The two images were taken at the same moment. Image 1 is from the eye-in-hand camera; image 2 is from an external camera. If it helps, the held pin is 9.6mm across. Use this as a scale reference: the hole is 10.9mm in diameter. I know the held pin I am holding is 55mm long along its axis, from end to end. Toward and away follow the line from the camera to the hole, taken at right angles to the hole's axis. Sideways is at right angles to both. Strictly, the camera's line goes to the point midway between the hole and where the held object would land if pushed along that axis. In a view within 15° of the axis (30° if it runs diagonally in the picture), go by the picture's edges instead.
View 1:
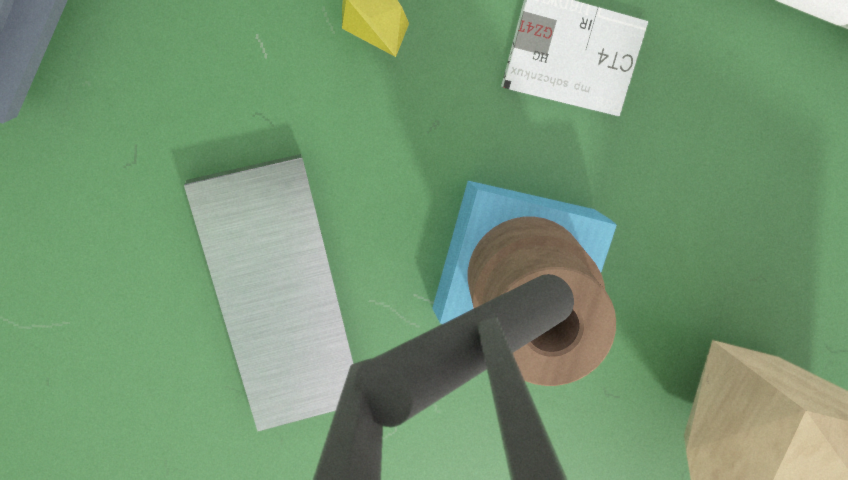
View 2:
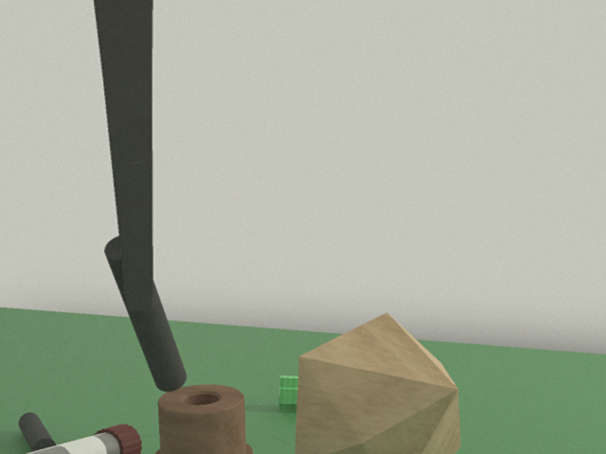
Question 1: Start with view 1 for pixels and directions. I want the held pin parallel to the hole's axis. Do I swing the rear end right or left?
Right

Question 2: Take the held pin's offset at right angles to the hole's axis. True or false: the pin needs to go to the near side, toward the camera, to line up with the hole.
False

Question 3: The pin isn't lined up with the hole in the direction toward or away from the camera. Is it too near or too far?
Too near

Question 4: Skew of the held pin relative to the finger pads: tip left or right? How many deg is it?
Right, 31 degrees

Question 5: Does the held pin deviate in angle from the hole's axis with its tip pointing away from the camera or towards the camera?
Away

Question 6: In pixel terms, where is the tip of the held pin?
[550, 298]

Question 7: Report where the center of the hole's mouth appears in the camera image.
[553, 328]

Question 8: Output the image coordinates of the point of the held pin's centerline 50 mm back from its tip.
[404, 380]

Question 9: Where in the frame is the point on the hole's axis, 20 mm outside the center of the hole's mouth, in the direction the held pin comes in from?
[572, 367]

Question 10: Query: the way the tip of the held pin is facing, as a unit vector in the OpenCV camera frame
[0.54, -0.17, 0.82]

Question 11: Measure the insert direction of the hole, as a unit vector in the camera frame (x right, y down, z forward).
[-0.02, -0.25, 0.97]

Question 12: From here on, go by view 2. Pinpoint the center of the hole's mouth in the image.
[201, 397]

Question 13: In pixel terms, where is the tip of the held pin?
[170, 378]

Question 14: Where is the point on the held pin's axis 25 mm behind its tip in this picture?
[150, 323]

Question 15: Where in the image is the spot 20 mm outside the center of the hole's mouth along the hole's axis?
[198, 333]

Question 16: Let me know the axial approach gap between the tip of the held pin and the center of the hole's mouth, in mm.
6.4 mm

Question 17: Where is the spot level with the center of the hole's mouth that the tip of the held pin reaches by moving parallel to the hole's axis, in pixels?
[171, 399]

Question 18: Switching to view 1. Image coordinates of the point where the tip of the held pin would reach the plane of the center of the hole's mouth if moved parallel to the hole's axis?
[545, 288]
